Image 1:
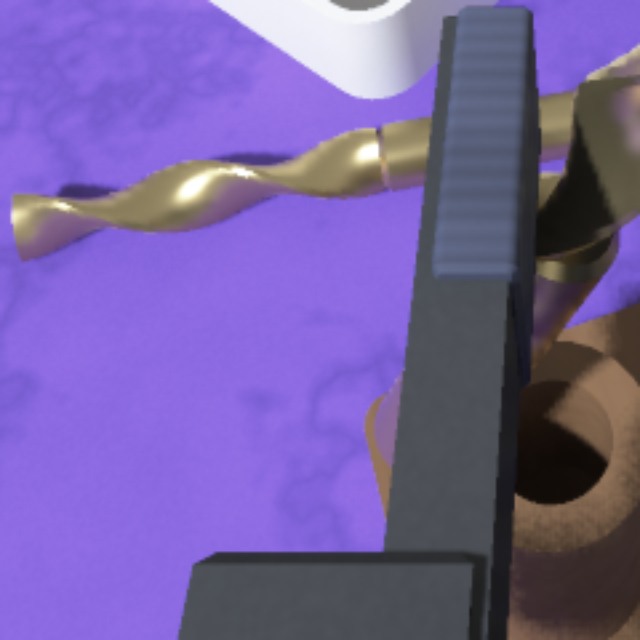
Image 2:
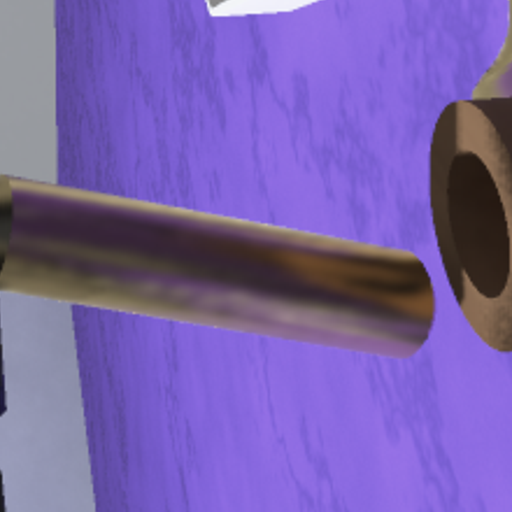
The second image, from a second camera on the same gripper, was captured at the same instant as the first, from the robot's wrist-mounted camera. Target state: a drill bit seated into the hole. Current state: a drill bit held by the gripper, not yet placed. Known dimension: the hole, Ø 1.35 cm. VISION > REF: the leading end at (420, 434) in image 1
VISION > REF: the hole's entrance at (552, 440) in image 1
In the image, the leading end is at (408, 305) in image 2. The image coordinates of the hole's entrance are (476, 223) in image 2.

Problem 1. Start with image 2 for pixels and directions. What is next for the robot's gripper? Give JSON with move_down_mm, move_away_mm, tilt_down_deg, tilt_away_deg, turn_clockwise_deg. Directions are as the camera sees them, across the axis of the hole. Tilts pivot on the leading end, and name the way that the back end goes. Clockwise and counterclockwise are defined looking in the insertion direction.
{"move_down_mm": -7.3, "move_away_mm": -12.1, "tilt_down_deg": 12, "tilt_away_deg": 18, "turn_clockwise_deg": 0}

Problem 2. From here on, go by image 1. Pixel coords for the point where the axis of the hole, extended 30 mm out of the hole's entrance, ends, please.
(542, 315)

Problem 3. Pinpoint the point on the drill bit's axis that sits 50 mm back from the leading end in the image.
(585, 193)

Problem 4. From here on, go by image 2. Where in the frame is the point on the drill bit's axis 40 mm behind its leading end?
(38, 238)

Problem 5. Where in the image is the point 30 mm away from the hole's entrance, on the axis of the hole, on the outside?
(153, 241)

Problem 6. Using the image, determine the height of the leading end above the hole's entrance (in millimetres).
3.7 mm

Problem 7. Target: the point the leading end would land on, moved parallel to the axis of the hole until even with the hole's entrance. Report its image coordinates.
(446, 303)

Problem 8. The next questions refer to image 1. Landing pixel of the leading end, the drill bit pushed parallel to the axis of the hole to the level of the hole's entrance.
(424, 447)
